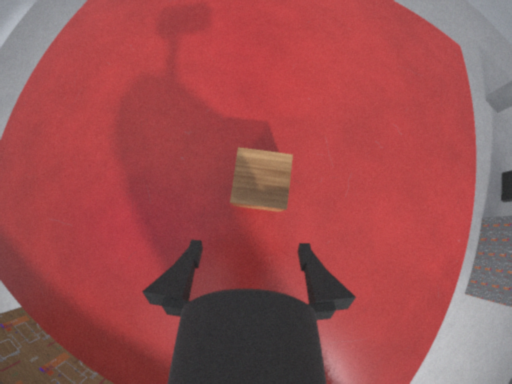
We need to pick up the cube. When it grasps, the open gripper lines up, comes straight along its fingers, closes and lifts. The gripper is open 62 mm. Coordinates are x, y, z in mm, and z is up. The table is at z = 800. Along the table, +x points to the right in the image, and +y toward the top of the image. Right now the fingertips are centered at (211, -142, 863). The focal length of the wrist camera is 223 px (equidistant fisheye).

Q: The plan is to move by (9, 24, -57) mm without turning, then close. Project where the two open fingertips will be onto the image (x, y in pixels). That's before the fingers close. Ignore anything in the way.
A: (226, 210) and (295, 212)

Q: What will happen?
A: A finger catches its edge, and pushes it aside.

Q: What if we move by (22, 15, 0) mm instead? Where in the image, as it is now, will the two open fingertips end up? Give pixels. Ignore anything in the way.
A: (236, 222) and (329, 223)
